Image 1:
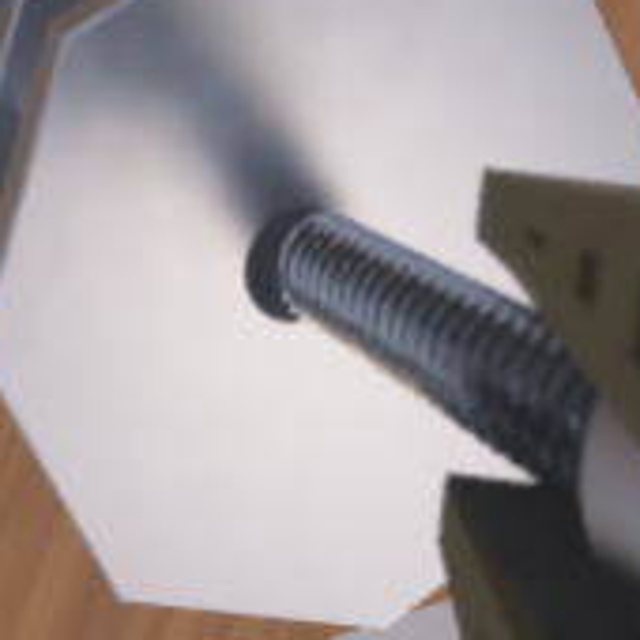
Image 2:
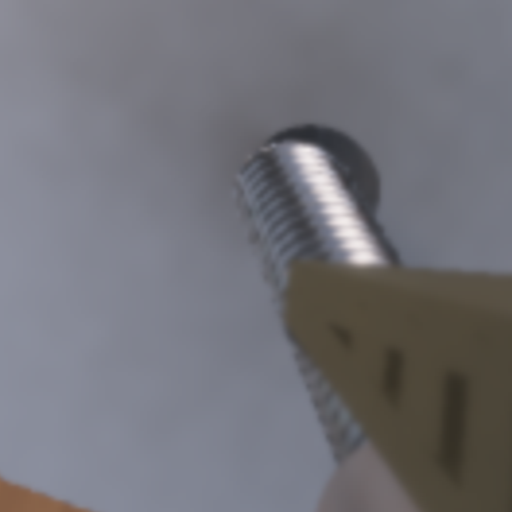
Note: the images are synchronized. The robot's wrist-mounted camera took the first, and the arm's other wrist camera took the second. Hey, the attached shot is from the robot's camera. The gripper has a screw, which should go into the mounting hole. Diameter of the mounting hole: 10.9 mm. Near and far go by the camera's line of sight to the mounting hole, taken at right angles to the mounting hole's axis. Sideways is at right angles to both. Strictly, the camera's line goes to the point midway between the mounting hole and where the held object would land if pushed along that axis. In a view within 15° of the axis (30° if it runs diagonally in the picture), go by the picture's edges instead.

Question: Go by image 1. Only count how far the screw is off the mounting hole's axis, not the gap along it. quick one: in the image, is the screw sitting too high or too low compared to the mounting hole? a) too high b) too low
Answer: a
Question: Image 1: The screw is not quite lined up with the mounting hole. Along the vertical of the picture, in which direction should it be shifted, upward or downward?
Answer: Downward
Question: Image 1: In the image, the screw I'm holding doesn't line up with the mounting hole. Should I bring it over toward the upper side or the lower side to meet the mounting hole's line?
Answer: lower
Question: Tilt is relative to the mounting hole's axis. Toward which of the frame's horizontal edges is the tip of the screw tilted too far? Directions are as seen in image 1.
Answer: Toward the bottom edge
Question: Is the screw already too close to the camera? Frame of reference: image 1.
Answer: No
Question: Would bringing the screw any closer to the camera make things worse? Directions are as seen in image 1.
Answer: No
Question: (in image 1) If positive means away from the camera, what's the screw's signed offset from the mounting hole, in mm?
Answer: +1.4 mm
